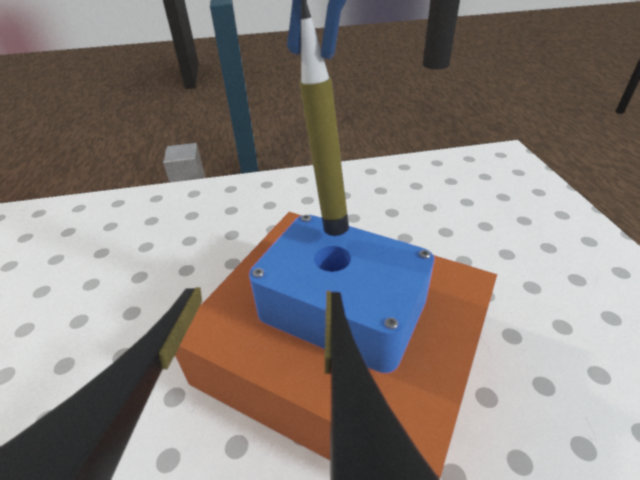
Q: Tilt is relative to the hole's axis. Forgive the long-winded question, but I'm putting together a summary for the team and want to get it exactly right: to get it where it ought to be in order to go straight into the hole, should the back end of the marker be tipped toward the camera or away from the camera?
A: Toward
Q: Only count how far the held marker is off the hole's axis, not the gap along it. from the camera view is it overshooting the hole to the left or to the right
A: to the right
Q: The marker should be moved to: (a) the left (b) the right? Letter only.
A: a
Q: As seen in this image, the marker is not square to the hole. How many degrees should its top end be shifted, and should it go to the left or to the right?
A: 6 degrees, to the right
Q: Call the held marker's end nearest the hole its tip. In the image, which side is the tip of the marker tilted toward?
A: Right
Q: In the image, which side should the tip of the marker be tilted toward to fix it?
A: Left
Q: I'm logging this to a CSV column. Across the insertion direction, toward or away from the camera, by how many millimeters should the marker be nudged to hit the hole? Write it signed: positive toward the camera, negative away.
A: 12.0
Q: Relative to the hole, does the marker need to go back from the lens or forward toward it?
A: Forward toward the lens, 12.0 mm.
